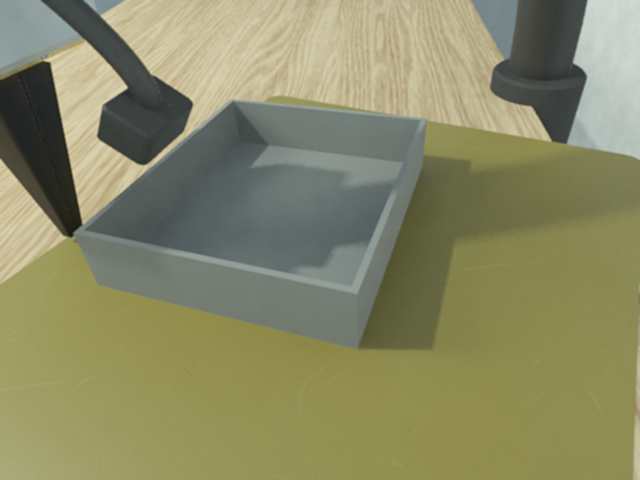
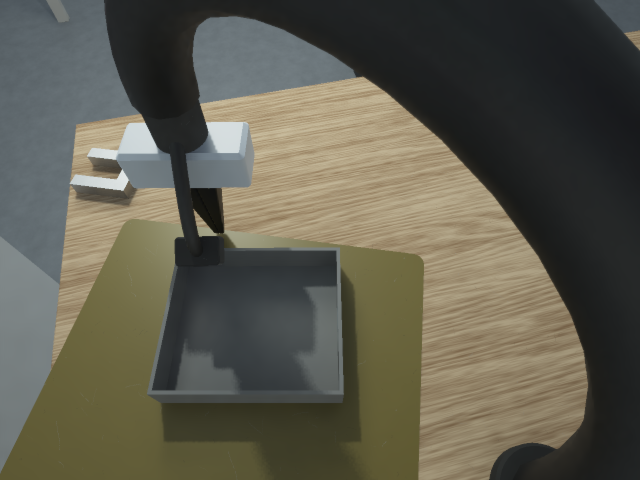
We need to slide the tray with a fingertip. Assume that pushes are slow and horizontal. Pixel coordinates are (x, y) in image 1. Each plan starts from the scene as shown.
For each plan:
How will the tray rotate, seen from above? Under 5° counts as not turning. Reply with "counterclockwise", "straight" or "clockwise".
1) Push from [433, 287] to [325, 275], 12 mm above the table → clockwise
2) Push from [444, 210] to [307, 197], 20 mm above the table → straight
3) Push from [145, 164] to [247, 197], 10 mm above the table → straight
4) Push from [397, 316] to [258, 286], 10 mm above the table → clockwise
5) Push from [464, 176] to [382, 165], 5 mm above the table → counterclockwise
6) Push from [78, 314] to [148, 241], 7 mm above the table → clockwise
